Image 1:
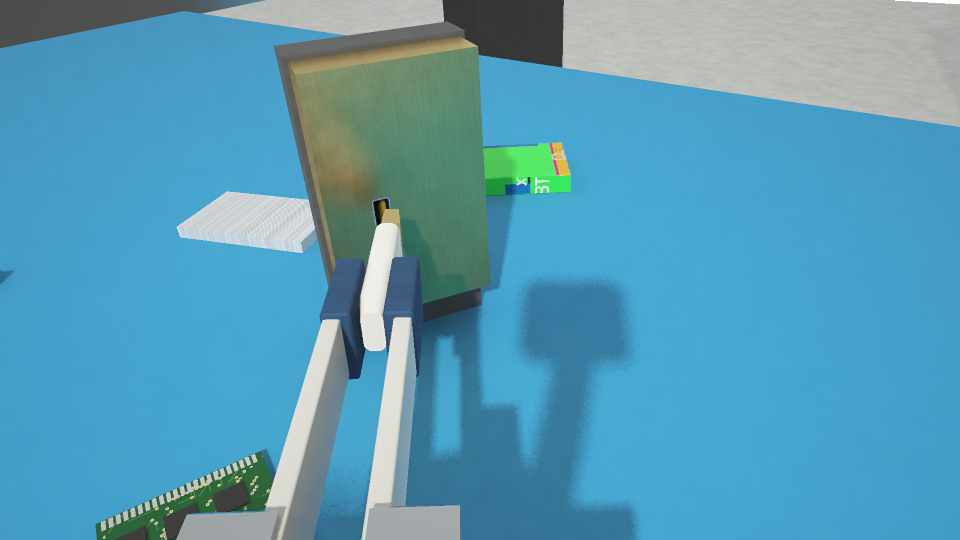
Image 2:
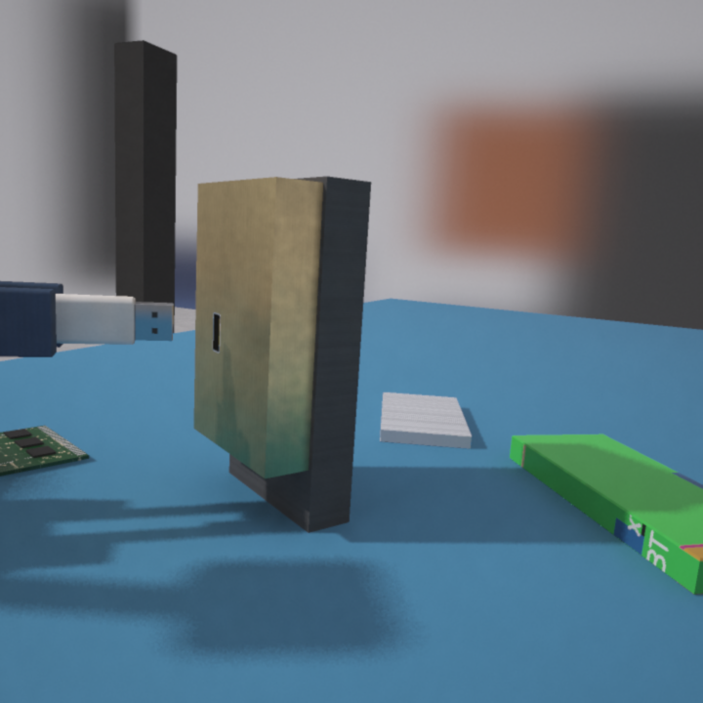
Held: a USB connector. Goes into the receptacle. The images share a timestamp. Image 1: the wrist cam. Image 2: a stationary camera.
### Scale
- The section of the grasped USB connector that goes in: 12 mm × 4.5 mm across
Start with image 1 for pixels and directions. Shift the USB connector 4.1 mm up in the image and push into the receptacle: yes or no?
No. That move goes the wrong way. Swing the USB connector's tail end 21° right, pivoting on its tip. Turn it 2° counterclockwise, as seen from its tail end. Shift the USB connector 4.1 mm down in the image. Then guide it straight in.
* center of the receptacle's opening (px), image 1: (383,216)
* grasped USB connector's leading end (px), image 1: (393,225)
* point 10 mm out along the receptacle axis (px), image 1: (391,229)
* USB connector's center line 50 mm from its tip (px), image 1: (375,322)
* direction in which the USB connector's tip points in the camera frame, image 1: [-0.03, -0.54, 0.84]
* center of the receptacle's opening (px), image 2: (216,332)
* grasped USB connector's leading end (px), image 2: (173,322)
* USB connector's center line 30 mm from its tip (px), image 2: (74,319)
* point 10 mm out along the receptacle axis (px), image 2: (188,333)
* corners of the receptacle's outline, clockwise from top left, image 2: (213,313), (220,315), (219,352), (213,349)
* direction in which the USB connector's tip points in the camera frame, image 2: [0.96, 0.02, 0.26]
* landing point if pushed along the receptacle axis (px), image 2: (216,320)
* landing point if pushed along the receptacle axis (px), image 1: (380,205)
